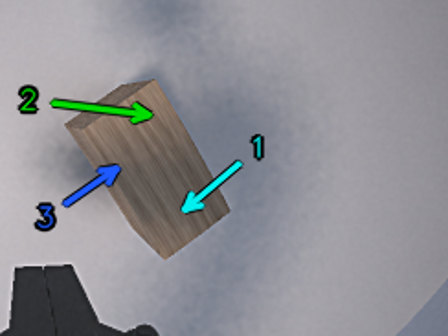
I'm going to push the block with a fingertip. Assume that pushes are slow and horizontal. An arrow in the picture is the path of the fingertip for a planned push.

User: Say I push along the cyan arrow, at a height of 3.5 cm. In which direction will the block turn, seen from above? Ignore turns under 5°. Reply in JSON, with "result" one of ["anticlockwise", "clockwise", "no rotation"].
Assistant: {"result": "clockwise"}
